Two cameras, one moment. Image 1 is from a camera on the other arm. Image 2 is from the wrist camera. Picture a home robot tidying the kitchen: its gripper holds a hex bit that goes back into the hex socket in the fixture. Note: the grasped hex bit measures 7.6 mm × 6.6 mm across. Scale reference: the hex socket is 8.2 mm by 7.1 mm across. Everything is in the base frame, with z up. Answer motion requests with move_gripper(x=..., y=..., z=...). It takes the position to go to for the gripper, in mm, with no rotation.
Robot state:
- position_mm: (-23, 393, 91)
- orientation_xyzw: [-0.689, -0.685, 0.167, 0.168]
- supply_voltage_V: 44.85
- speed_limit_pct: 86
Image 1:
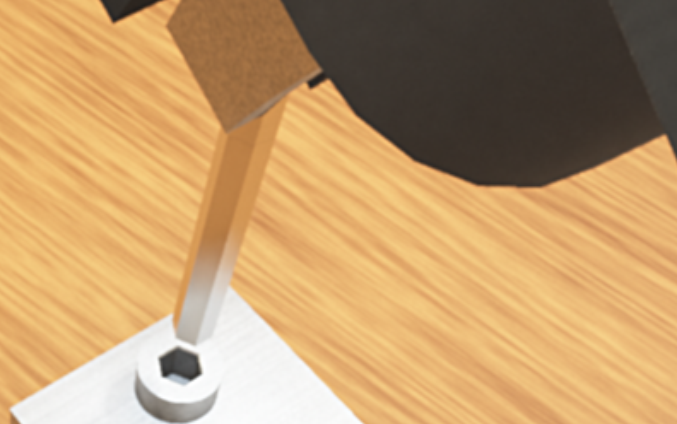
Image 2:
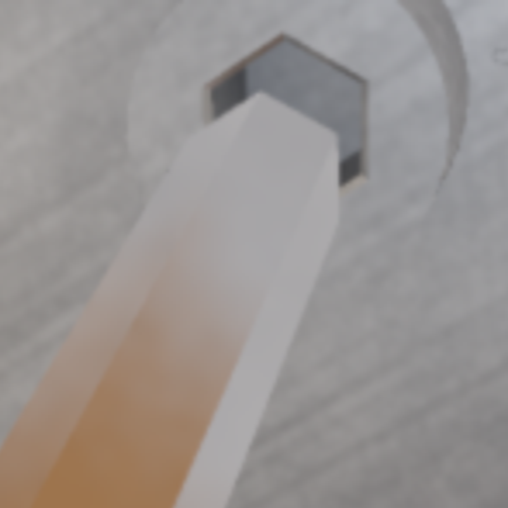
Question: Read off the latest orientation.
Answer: [-0.689, -0.685, 0.167, 0.168]
